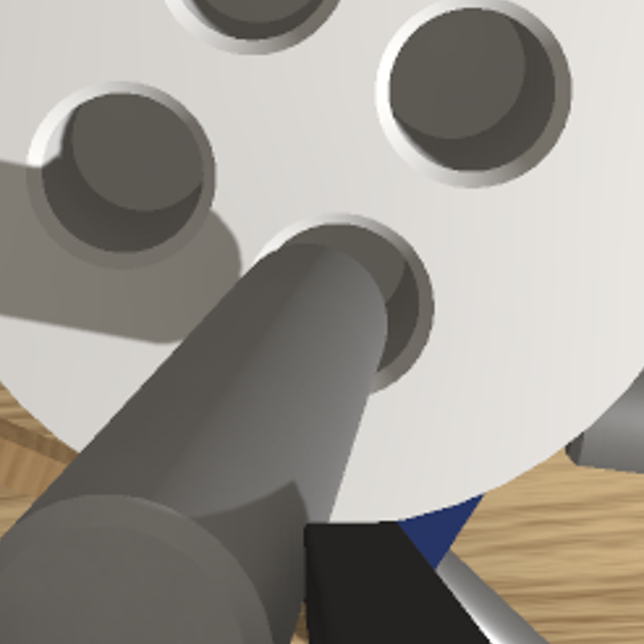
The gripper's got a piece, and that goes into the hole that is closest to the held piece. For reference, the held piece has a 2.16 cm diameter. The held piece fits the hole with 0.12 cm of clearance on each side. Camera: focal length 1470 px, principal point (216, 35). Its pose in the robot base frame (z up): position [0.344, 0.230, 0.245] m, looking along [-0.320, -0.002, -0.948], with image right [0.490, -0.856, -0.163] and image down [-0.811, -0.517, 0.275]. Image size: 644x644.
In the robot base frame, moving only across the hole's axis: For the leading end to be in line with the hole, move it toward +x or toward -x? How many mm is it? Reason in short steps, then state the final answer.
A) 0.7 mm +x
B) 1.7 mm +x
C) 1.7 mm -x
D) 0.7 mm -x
Move to the right ≈ 4.1 mm, along [0.55, -0.82, -0.12]
Move away from the viewer ≈ 2.0 mm, along [-0.80, -0.57, 0.17]
x: 4.1 × 0.55 + 2.0 × -0.8 = 0.7 mm
=> A
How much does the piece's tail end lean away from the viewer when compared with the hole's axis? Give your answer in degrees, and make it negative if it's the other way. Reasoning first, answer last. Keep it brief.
Leading end at (310, 319)
50 mm back along its center line: (251, 419)
If it were straight, that would be at (313, 458)
The difference has a component of 39.5 px toward the viewer
At about 9.28 px/mm, that's 39.5 / 9.28 = 4.3 mm
Its tail end leans asin(4.3 / 50) = 5° that way, so its leading end points away from the viewer
=> -5
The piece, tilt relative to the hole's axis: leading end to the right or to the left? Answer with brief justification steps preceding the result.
Leading end at (310, 319)
50 mm back along its center line: (251, 419)
If it were straight, that would be at (313, 458)
The difference has a component of 59.0 px to the left
At about 9.57 px/mm, that's 59.0 / 9.57 = 6.2 mm
Its tail end leans asin(6.2 / 50) = 7° that way, so its leading end points to the right
=> right
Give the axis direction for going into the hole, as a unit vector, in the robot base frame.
[-0.21, 0.00, -0.98]
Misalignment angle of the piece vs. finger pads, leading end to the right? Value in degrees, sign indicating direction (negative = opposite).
+11
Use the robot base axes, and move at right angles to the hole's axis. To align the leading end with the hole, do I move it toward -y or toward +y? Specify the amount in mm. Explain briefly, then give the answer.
Move to the right ≈ 4.1 mm, along [0.55, -0.82, -0.12]
Move away from the viewer ≈ 2.0 mm, along [-0.80, -0.57, 0.17]
y: 4.1 × -0.82 + 2.0 × -0.57 = -4.5 mm
=> 4.5 mm -y
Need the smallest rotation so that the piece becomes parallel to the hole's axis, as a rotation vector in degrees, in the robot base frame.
[8, 0, -2]
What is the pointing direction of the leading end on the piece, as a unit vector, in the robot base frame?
[-0.21, -0.15, -0.97]
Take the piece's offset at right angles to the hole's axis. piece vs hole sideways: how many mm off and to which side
4.1 mm, left
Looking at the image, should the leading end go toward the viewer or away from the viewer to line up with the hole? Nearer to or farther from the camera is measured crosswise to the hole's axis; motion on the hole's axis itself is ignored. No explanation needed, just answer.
away
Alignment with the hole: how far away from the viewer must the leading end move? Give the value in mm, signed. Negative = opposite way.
+2.0
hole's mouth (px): (338, 306)
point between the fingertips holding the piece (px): (151, 570)
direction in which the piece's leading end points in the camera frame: [0.18, -0.02, 0.98]
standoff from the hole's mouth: 12.5 mm
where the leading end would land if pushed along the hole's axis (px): (309, 294)
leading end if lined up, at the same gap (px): (340, 332)
